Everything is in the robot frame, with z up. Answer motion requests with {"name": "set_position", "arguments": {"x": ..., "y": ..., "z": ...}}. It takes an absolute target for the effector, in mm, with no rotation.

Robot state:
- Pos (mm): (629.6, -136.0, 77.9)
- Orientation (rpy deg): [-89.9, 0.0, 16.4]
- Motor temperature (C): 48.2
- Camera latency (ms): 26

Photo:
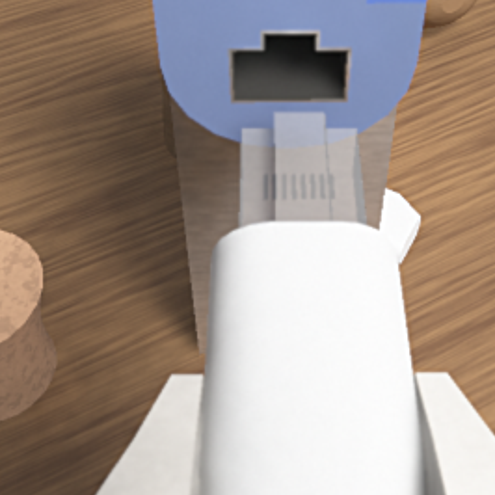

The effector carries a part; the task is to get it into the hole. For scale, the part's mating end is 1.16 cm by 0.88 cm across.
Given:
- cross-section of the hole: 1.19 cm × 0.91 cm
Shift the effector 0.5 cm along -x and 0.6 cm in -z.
{"name": "set_position", "arguments": {"x": 624.6, "y": -136.0, "z": 71.9}}
